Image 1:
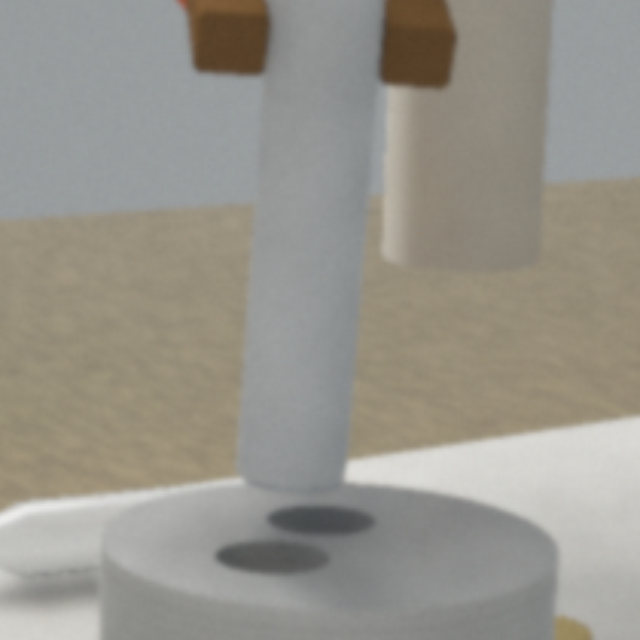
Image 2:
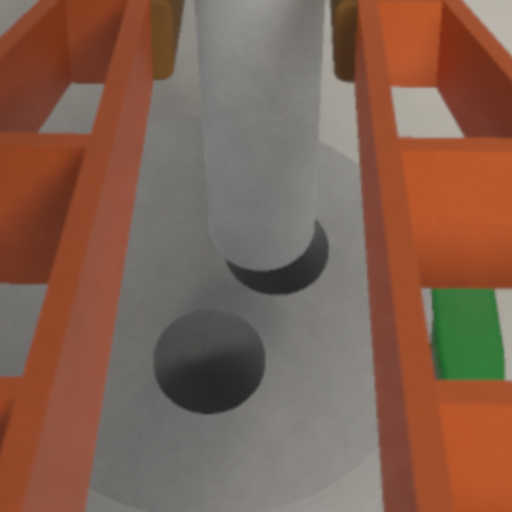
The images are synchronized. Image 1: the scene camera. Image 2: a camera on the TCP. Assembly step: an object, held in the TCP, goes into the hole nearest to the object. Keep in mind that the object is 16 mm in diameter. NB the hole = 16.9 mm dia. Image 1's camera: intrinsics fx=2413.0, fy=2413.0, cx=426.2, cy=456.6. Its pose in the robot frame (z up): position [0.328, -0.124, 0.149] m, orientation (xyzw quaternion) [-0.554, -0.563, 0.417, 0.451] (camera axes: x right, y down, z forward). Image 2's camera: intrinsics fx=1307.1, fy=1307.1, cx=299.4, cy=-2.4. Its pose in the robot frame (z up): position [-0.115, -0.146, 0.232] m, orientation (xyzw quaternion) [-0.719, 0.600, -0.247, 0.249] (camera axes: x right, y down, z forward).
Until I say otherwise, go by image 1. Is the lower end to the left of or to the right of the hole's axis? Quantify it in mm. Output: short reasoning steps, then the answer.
Lower end at (290, 479), hole at (272, 557)
Gap along the axis ≈ 10.9 mm
Pushed straight in, it lands at (288, 551)
Its miss has a component of 15.6 px to the right
Scale that way ≈ 6.86 px/mm
Offset = 15.6 / 6.86 = 2.3 mm
Answer: right, 2.3 mm
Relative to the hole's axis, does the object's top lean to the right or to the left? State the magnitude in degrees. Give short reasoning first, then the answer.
Lower end at (290, 479)
50 mm back along its center line: (316, 137)
If it were straight, that would be at (302, 136)
The difference has a component of 14.5 px to the right
At about 7.13 px/mm, that's 14.5 / 7.13 = 2.0 mm
Its top leans asin(2.0 / 50) = 2° that way, so its lower end points to the left
Answer: right, 2 degrees
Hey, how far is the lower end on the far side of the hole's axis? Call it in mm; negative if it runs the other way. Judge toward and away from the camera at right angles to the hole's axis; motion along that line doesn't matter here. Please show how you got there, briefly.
Image 1: lower end at (290, 479), hole at (272, 557)
Image 2: lower end at (261, 227), hole at (276, 247)
Let g be the gap along the axis, d the offset away from image 1's camera, and s the offset to the right in image 1
s ≈ 2.3 mm
In image 1 it looks 11.3 mm out along the axis: 0.96 g + 0.29 d = 11.3
In image 2 it looks 2.9 mm out along the axis: 0.5 g - 0.86 d + 0.06 s = 2.9
Solving: g = 10.8 mm, d = 3.1 mm
Answer: 3.1
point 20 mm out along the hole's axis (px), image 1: (276, 423)
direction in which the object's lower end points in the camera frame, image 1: [-0.09, 0.96, 0.25]
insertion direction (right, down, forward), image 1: [-0.05, 0.97, 0.25]
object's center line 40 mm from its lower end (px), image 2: (260, 62)
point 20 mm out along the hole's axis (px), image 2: (282, 178)
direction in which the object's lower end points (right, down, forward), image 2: [-0.02, 0.66, 0.75]
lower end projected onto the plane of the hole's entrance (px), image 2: (259, 263)
